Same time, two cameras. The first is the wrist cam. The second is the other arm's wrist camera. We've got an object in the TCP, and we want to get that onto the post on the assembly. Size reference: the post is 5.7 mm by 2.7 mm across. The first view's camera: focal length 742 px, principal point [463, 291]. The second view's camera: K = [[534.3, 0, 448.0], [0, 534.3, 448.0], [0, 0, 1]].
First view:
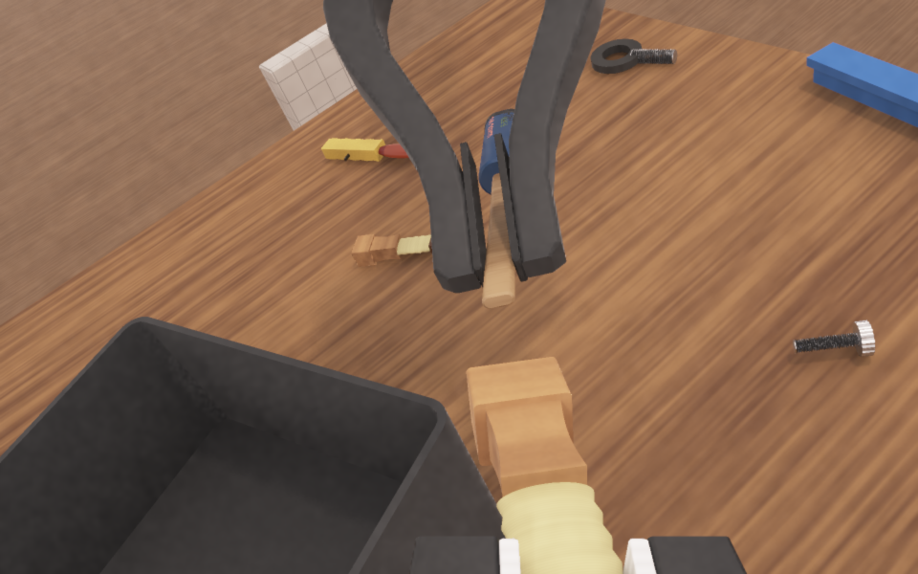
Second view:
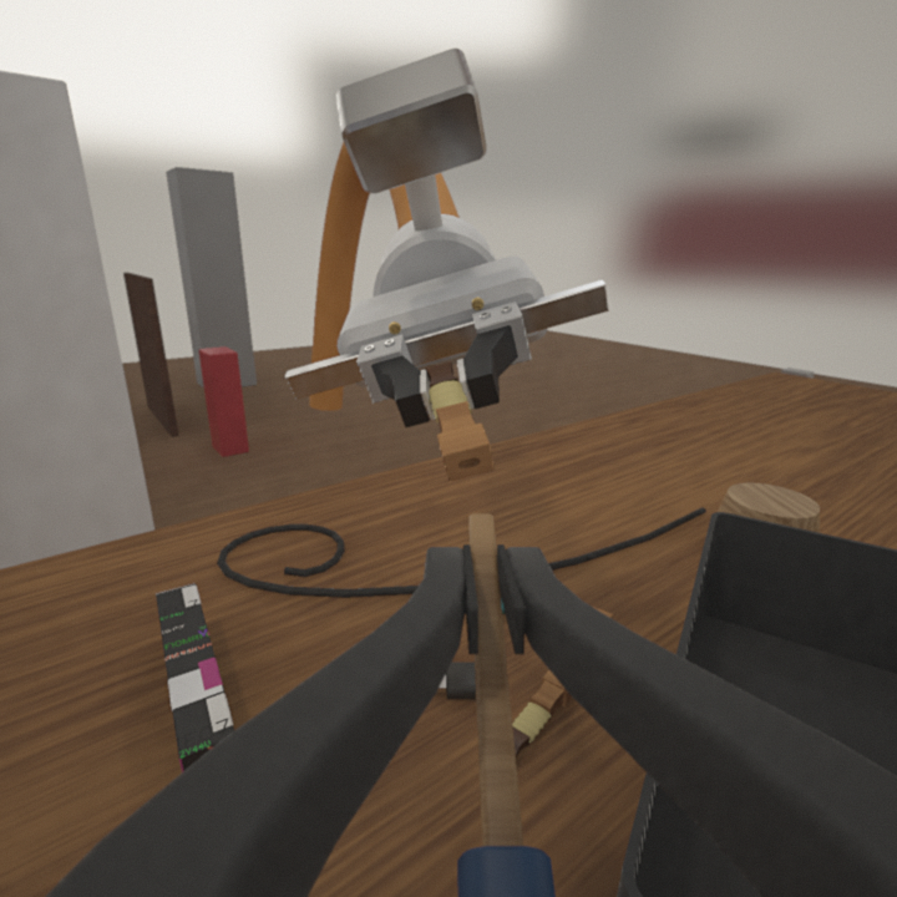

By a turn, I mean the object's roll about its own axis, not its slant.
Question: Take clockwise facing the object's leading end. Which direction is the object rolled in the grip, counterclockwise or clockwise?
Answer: clockwise
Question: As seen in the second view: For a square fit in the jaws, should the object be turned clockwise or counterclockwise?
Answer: counterclockwise
